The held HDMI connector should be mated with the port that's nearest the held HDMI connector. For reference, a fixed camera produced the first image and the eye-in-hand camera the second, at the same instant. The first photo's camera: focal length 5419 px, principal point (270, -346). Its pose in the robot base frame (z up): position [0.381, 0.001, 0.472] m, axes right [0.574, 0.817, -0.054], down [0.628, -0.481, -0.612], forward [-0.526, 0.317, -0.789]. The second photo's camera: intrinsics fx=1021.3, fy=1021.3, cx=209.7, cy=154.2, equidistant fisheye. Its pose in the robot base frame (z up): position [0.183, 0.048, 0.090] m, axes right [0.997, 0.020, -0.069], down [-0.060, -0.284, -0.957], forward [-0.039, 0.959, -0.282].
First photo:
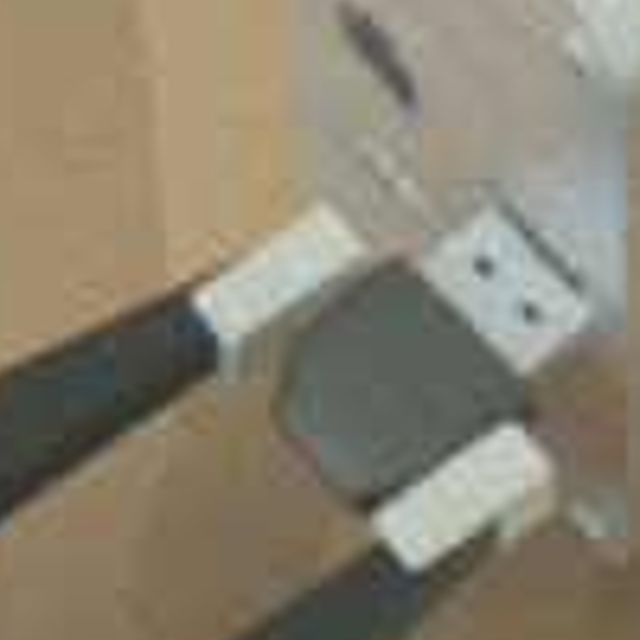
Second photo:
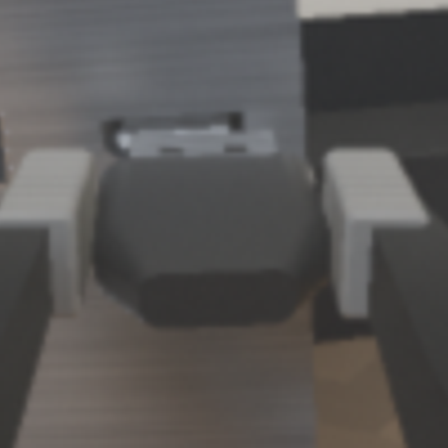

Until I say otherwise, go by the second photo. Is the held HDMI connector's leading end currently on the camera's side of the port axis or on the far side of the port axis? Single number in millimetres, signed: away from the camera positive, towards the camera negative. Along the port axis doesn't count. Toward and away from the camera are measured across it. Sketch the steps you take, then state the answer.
The second photo: leading end at (201, 152), port at (173, 139)
The first photo: leading end at (546, 268), port at (534, 235)
Let g be the gap along the axis, d the offset away from the second photo's camera, and s the offset to the right in the second photo
s ≈ 2.9 mm
In the second photo it looks 0.7 mm out along the axis: 0.27 g + 0.96 d - 0.05 s = 0.7
In the first photo it looks 0.7 mm out along the axis: 0.95 g + 0.29 d - 0.07 s = 0.7
Solving: g = 0.7 mm, d = 0.7 mm
So: 0.7

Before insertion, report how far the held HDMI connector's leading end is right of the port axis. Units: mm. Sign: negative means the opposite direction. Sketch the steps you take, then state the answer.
Leading end at (201, 152), port at (173, 139)
Gap along the axis ≈ 0.8 mm
Pushed straight in, it lands at (201, 150)
Its miss has a component of 28.8 px right
Scale that way ≈ 9.93 px/mm
Offset = 28.8 / 9.93 = 2.9 mm
So: 2.9

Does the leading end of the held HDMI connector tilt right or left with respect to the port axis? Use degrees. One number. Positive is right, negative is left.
-6

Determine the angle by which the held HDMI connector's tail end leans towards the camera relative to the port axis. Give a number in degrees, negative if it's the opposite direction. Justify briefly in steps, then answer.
If it were straight, the held HDMI connector would be seen about 16° from end-on
It's seen about 25° from end-on
Its tail end leans 25 - 16 = 9° away from the camera, so its leading end points towards the camera
So: -9
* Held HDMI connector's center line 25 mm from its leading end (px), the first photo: (330, 451)
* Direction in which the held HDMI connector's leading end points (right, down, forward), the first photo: [0.76, -0.61, 0.22]
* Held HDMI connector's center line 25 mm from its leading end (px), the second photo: (216, 286)
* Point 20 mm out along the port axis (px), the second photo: (160, 205)
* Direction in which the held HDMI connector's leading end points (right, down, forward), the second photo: [-0.06, -0.42, 0.90]
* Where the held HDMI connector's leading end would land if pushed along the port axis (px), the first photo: (553, 264)
